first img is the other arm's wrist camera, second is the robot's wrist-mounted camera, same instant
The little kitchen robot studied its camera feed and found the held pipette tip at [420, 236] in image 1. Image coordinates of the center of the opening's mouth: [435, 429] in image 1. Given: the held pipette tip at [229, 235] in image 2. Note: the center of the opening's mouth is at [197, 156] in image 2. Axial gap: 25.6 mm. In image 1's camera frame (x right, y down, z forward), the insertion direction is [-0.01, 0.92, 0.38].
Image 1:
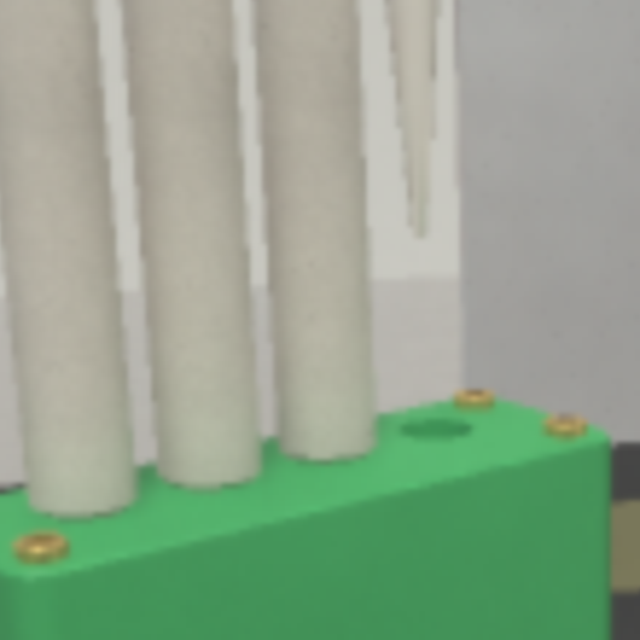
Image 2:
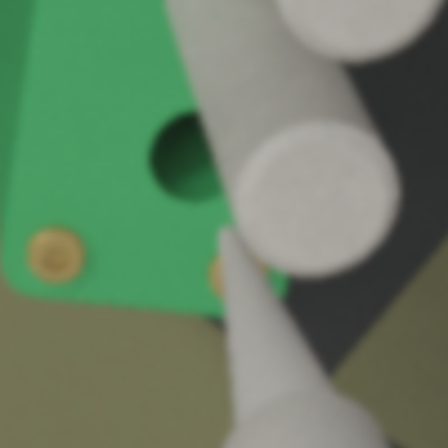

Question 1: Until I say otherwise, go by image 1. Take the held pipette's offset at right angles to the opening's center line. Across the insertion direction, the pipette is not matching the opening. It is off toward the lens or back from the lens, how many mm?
Toward the lens, 1.1 mm.
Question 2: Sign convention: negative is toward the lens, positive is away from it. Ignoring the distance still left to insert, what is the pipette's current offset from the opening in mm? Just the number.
-1.1
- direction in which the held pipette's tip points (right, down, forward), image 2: [0.01, -0.48, 0.88]
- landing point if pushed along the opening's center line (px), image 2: [199, 141]
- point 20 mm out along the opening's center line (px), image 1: [431, 278]
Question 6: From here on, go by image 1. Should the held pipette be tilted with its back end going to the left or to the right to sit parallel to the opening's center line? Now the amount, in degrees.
0 deg
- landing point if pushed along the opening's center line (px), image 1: [426, 431]
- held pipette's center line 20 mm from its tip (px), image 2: [257, 322]
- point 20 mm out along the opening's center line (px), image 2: [220, 229]
